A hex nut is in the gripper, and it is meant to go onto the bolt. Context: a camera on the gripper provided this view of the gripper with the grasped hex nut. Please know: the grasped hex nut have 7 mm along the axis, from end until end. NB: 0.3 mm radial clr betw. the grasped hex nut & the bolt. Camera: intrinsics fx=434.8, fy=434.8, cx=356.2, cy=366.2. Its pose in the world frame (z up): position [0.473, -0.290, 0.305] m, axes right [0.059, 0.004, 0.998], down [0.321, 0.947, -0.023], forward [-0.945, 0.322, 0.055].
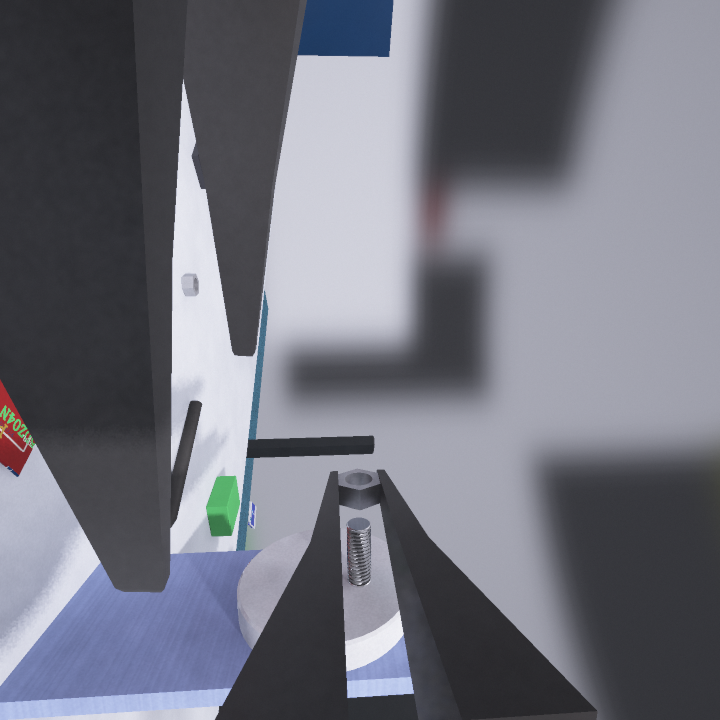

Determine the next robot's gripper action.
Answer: It's lined up and straight, so slide it straight on.

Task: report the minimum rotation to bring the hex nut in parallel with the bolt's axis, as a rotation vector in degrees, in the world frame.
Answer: [0, 0, 0]

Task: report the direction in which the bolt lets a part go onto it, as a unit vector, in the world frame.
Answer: [0.13, 0.99, 0.00]

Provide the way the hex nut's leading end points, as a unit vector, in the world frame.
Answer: [0.12, 0.99, 0.00]
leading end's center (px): (358, 498)
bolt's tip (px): (358, 523)
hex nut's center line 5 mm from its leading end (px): (358, 484)
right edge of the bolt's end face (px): (370, 523)
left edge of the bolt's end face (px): (346, 523)
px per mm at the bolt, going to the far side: 1.7
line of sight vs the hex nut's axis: 61°
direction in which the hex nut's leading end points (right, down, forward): [0.01, 0.98, 0.21]

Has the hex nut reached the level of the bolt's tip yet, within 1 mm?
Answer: no
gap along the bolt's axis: 8.7 mm
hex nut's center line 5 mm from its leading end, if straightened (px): (358, 484)
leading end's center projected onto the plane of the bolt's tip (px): (359, 523)
